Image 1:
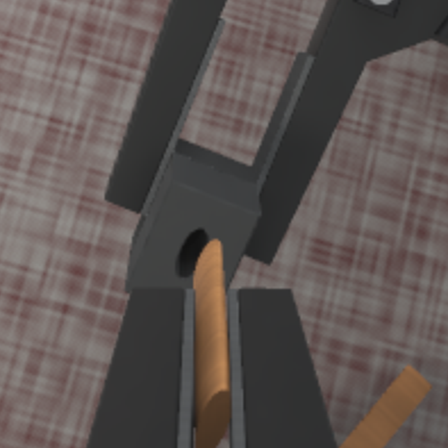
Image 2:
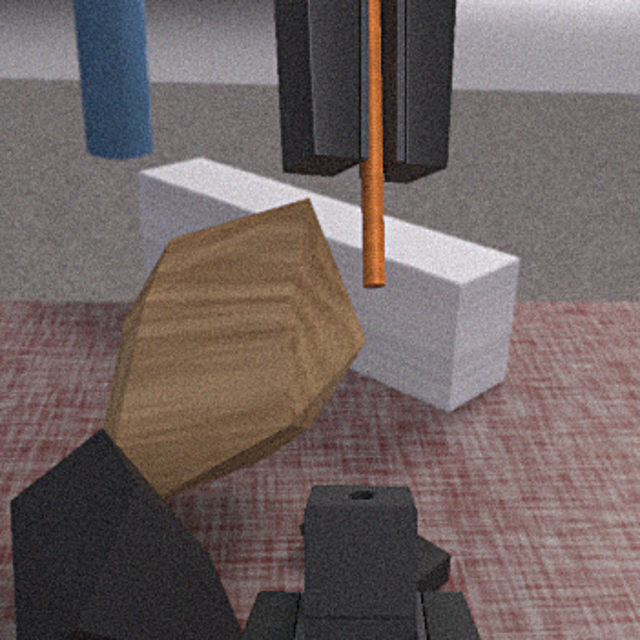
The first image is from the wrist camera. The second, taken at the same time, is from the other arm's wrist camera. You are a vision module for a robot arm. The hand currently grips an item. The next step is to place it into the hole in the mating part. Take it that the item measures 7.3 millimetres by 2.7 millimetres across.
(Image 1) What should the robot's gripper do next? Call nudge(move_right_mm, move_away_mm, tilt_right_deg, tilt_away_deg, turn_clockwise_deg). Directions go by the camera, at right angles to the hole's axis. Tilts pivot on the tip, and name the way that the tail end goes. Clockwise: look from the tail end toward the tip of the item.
nudge(-2.1, 9.0, 0, -2, 4)
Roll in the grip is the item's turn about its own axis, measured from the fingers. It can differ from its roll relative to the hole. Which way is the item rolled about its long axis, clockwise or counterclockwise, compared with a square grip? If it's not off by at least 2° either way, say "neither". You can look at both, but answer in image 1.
clockwise
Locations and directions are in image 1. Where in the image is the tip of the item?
[207, 266]
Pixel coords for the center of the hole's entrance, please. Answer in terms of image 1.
[192, 254]
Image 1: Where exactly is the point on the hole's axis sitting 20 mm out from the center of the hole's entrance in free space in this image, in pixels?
[191, 310]
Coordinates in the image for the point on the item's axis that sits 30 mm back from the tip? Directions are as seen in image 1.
[212, 391]
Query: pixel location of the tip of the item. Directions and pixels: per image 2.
[374, 286]
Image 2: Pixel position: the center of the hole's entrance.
[361, 494]
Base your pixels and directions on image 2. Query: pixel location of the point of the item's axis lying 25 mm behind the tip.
[370, 82]
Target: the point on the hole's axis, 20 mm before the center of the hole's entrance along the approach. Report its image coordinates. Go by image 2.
[361, 345]
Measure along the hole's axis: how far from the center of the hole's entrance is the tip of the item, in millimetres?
27.3 mm
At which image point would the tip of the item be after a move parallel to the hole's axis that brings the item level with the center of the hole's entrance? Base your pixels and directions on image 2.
[373, 506]
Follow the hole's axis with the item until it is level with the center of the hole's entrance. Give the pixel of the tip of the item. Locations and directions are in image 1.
[206, 195]
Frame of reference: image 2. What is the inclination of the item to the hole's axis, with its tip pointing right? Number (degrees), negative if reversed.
+1.3
